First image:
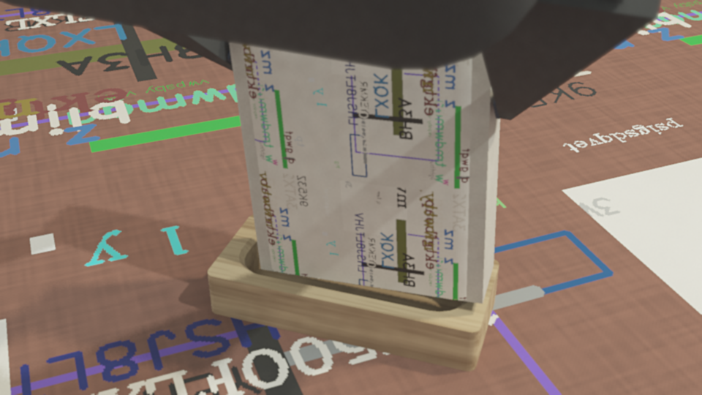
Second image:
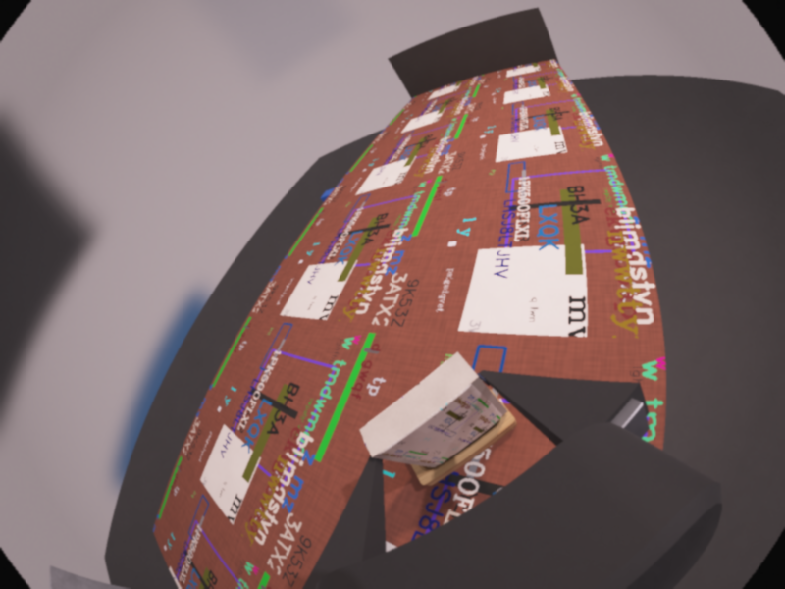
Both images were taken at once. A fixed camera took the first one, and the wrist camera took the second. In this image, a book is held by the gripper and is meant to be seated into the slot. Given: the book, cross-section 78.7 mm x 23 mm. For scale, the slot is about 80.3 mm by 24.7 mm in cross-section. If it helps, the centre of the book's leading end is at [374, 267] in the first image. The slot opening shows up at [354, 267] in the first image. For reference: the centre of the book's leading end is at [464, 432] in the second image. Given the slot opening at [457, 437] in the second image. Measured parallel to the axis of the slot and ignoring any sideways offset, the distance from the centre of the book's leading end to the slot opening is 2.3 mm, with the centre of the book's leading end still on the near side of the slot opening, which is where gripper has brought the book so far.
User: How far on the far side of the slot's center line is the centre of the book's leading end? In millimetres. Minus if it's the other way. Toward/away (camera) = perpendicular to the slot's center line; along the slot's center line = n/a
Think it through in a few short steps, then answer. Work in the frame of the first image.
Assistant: The first image: leading end at [374, 267], slot at [354, 267]
The second image: leading end at [464, 432], slot at [457, 437]
Let g be the gap along the axis, d the offset away from the first image's camera, and s the offset to the right in the first image
s ≈ 7.2 mm
In the first image it looks 0.2 mm out along the axis: 0.79 g + 0.61 d - 0.01 s = 0.2
In the second image it looks -2.4 mm out along the axis: 0.34 g + 0.93 d - 0.11 s = -2.4
Solving: g = 2.3 mm, d = -2.6 mm
Final answer: -2.6
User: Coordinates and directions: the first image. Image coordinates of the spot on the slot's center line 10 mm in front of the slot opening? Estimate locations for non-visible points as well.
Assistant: [354, 244]
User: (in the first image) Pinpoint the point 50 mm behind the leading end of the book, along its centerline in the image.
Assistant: [368, 140]
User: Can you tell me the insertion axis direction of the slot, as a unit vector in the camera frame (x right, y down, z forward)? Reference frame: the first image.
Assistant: [0.00, 0.84, 0.54]
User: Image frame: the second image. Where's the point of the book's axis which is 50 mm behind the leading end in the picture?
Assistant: [442, 421]
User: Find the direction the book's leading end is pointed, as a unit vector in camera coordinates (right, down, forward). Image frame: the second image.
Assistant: [0.53, 0.55, 0.65]
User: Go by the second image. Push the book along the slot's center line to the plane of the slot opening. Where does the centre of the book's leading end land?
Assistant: [464, 432]
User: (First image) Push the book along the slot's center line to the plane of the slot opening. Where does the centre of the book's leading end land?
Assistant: [374, 272]
